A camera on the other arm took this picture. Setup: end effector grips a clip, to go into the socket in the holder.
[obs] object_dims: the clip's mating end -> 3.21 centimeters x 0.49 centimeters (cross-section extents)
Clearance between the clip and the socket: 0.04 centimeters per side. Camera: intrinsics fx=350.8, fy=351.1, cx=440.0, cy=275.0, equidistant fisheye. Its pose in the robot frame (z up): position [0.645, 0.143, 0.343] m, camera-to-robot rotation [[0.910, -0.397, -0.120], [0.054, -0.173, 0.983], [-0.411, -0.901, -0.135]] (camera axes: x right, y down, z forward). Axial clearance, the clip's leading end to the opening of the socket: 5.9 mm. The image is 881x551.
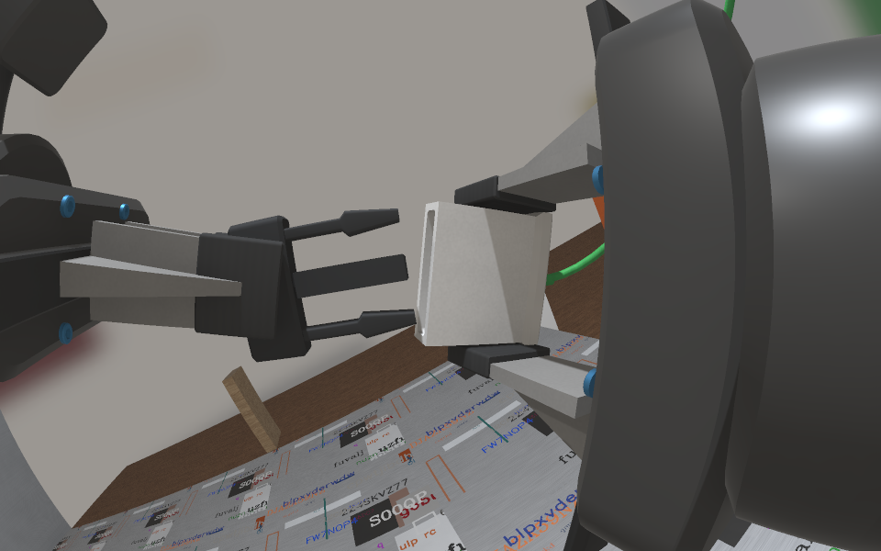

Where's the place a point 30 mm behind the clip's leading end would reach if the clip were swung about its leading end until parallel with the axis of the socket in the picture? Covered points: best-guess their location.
x=284, y=259
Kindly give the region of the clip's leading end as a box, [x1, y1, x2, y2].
[397, 208, 416, 324]
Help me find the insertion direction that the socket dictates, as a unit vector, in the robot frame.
[0.77, 0.42, -0.48]
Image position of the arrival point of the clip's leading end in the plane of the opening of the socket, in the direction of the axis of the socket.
x=428, y=267
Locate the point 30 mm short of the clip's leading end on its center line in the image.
x=291, y=285
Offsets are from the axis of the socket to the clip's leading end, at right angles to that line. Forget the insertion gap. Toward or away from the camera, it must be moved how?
Away from the camera
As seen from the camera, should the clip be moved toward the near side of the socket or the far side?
far
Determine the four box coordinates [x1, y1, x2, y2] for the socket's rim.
[417, 209, 435, 337]
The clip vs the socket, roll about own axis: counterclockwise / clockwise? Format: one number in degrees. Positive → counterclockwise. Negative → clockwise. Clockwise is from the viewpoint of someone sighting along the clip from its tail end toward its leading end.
3
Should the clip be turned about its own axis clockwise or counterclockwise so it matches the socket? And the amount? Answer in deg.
clockwise, 3°
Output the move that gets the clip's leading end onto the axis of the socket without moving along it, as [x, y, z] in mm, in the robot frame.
[-1.6, 1.8, -1.1]
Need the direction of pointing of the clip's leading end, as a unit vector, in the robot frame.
[0.94, 0.19, -0.27]
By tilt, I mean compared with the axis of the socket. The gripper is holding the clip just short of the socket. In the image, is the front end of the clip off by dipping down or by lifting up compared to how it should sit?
up
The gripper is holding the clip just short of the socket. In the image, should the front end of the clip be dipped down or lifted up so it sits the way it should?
down
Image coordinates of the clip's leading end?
x=406, y=266
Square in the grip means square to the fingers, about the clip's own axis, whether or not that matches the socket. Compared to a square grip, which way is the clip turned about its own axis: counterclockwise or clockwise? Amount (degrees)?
counterclockwise, 6°
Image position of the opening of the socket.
x=425, y=273
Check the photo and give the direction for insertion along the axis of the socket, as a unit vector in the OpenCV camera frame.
[0.92, 0.05, 0.38]
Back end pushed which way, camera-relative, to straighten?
Toward the camera.
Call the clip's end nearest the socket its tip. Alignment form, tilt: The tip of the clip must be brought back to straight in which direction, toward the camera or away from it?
The tip must be brought back 16° away from the camera.
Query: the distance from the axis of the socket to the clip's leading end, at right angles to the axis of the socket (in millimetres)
3 mm
